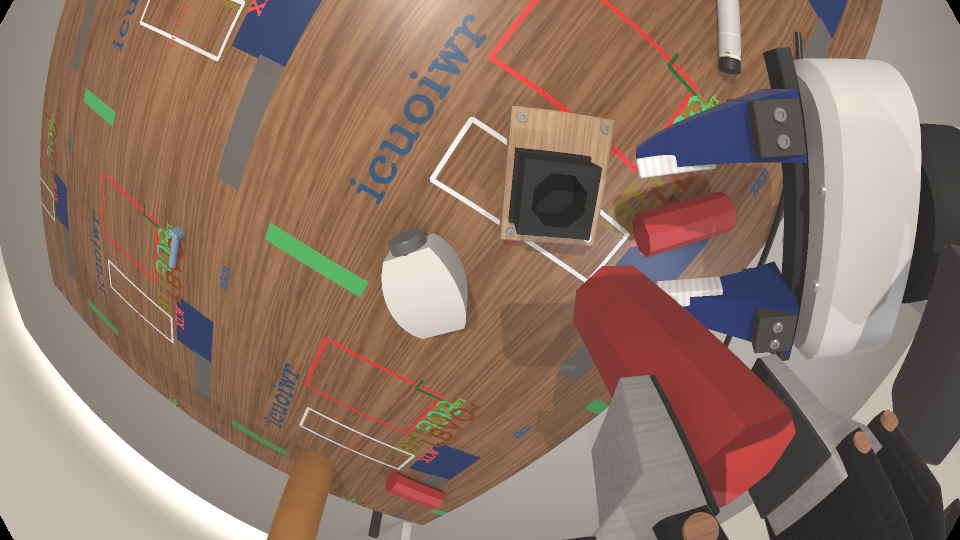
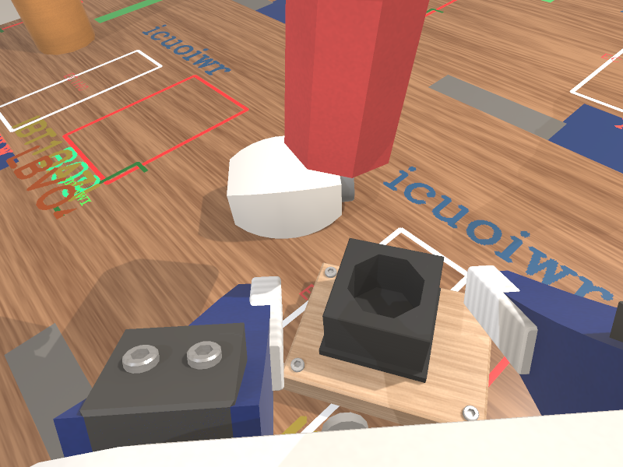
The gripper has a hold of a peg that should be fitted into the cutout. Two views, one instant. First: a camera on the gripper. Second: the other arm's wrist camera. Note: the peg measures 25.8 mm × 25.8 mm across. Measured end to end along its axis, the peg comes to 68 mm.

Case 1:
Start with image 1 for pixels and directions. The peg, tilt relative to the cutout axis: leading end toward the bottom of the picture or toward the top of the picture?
down

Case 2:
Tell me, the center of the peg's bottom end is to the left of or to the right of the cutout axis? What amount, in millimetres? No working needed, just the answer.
right, 4.6 mm

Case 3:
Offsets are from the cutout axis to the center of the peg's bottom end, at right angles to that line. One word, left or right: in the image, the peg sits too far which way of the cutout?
right

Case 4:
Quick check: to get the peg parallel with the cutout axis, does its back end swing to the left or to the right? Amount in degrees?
0 degrees

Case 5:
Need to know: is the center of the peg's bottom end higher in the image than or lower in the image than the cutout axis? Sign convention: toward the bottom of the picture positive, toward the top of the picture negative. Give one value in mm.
14.9
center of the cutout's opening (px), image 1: (559, 201)
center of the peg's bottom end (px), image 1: (612, 304)
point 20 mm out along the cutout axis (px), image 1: (570, 214)
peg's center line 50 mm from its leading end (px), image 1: (693, 410)
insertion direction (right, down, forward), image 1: [0.00, -0.45, 0.89]
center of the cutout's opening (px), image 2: (386, 284)
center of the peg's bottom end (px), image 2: (339, 139)
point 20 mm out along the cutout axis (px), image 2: (389, 249)
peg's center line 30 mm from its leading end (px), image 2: (355, 18)
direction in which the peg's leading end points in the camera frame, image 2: [-0.05, 0.63, 0.77]
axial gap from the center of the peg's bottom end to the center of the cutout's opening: 65.8 mm
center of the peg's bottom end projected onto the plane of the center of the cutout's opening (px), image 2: (343, 287)
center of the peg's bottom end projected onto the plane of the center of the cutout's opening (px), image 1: (566, 231)

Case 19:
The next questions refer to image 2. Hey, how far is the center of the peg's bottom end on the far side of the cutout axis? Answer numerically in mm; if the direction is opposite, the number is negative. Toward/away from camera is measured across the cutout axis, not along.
-2.6

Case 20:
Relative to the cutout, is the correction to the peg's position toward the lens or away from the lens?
Away from the lens
